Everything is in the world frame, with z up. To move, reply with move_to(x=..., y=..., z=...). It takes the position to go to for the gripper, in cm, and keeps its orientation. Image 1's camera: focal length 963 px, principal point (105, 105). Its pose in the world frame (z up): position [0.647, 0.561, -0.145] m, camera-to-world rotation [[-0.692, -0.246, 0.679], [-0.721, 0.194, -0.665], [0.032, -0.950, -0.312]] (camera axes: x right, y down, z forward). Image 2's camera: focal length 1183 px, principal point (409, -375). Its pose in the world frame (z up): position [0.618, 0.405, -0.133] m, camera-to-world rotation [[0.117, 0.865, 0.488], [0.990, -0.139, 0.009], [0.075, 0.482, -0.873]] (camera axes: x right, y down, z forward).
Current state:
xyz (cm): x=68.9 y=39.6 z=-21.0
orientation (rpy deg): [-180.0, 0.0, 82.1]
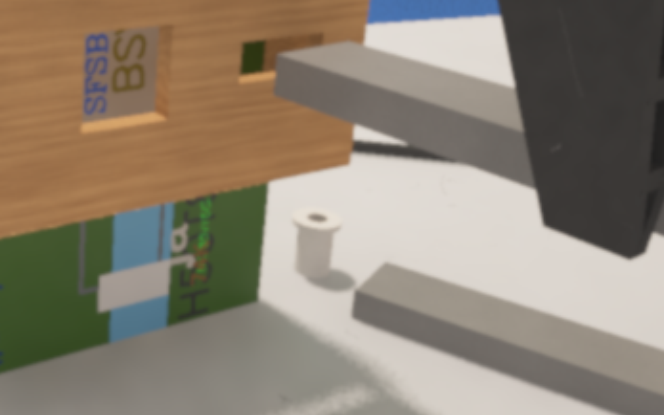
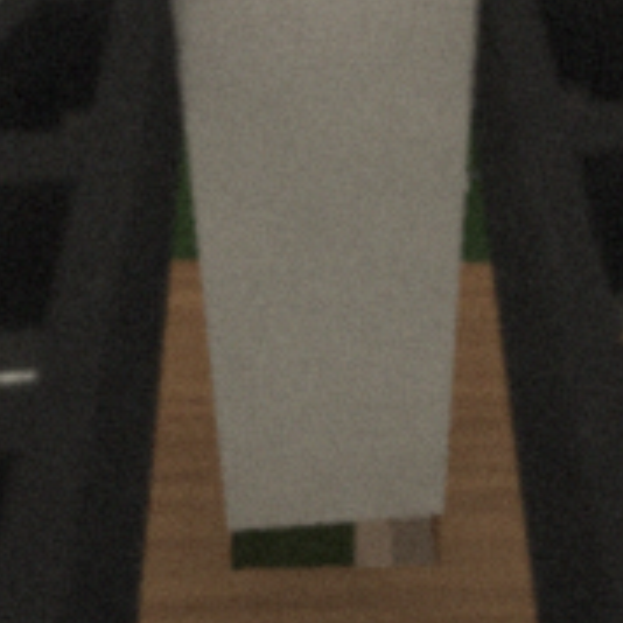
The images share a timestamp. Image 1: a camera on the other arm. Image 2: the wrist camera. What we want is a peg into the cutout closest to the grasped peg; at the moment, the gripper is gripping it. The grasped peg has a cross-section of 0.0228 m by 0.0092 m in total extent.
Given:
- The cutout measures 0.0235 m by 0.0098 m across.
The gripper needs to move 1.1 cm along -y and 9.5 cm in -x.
move_to(x=59.4, y=38.5, z=-21.0)
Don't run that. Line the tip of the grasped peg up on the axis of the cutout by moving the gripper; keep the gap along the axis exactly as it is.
move_to(x=68.9, y=39.7, z=-21.0)
